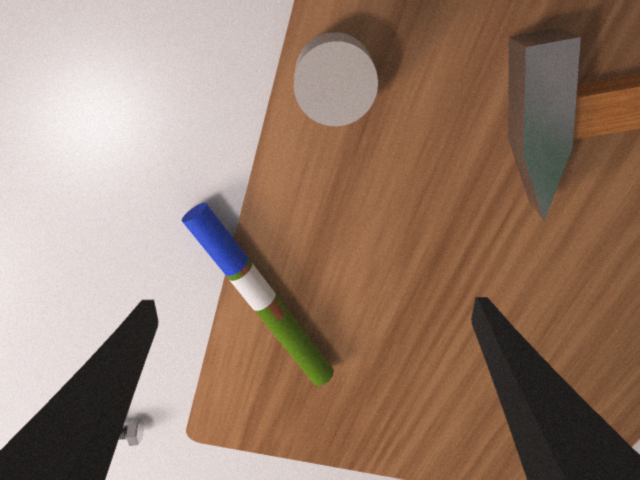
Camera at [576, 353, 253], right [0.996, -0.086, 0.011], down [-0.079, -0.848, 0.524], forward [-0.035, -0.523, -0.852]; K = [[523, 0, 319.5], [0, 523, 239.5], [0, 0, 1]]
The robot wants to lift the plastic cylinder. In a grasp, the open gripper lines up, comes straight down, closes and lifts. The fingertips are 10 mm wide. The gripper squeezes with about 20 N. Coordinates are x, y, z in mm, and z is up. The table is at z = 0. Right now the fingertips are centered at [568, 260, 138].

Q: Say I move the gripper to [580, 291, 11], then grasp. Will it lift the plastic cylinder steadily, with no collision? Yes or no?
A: Yes

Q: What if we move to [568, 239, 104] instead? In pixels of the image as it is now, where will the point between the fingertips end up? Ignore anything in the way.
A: [320, 295]

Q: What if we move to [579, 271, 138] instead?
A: [351, 274]

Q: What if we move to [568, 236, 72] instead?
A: [319, 252]

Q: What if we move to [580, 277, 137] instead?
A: [352, 253]
